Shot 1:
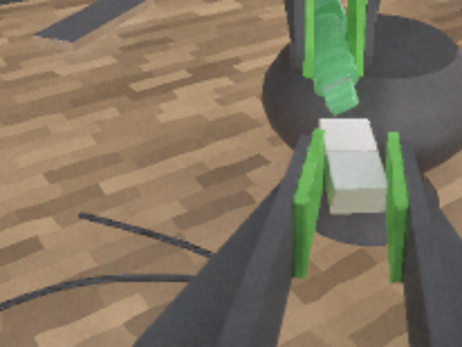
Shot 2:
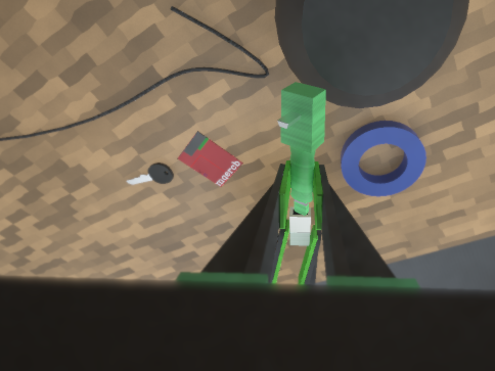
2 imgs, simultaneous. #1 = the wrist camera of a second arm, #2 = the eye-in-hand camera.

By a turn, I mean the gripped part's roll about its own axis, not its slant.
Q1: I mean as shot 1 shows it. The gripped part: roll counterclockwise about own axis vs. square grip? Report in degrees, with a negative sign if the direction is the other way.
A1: 31
